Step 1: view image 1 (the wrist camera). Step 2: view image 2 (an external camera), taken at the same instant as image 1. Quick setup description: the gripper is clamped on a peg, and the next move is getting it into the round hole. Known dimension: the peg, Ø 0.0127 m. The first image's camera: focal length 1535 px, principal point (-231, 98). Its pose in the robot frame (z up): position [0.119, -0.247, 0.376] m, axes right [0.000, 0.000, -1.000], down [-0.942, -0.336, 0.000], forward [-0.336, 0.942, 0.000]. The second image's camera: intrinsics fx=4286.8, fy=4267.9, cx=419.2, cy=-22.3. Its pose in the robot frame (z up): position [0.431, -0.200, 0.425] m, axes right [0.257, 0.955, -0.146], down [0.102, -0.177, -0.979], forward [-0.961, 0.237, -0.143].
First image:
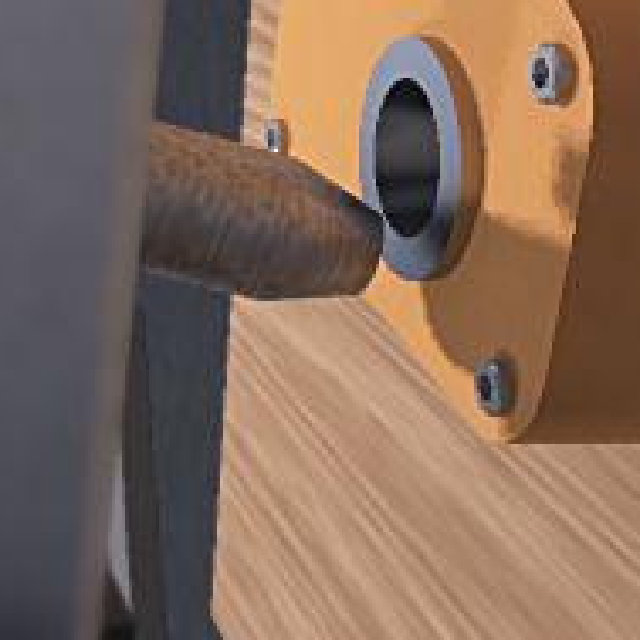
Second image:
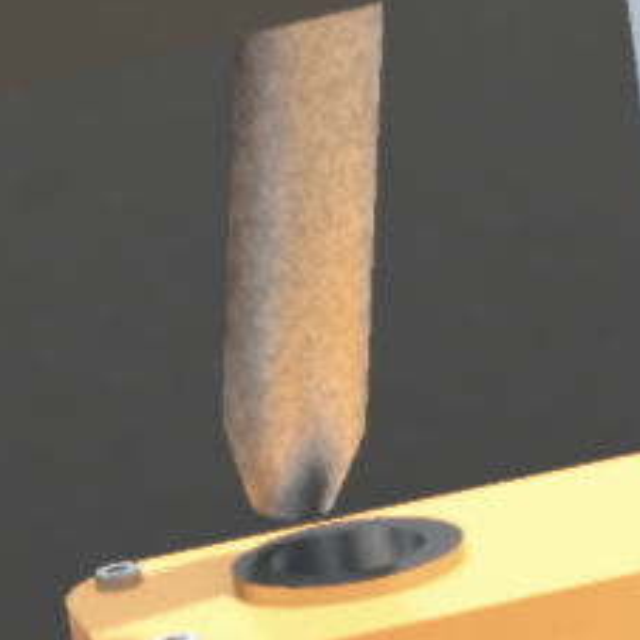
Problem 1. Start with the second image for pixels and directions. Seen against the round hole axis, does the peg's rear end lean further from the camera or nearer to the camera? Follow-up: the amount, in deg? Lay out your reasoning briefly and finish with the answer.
If it were straight, the peg would be seen about 75° from end-on
It's seen about 64° from end-on
Its rear end leans 75 - 64 = 11° nearer to the camera, so its tip points further from the camera
Answer: nearer, 11°
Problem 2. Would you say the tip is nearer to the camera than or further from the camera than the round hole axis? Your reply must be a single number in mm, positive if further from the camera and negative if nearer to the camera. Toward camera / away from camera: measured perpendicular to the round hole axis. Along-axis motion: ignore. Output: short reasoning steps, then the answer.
The second image: tip at (291, 501), round hole at (347, 551)
The first image: tip at (365, 253), round hole at (405, 158)
Let g be the gap along the axis, d the offset away from the second image's camera, and s the offset to the right in the second image
s ≈ -4.3 mm
In the second image it looks 5.2 mm out along the axis: 0.96 g + 0.27 d = 5.2
In the first image it looks 8.1 mm across the axis (down is positive): 0.84 d - 0.55 s = 8.1
Solving: g = 3.5 mm, d = 6.8 mm
Answer: 6.8
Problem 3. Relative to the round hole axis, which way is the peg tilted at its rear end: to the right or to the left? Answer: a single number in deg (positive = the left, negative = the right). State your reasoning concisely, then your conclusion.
Tip at (291, 501)
30 mm back along its center line: (302, 192)
If it were straight, that would be at (240, 177)
The difference has a component of 59.0 px to the right
At about 11.36 px/mm, that's 59.0 / 11.36 = 5.2 mm
Its rear end leans asin(5.2 / 30) = 10° that way, so its tip points to the left
Answer: -10
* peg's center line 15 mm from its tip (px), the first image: (193, 207)
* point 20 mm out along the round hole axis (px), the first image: (170, 158)
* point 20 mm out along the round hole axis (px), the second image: (313, 333)
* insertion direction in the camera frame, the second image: [0.15, 0.98, 0.14]
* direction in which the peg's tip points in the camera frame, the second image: [-0.04, 0.94, 0.33]
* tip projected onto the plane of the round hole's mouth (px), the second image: (297, 538)
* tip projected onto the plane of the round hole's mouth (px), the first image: (405, 253)
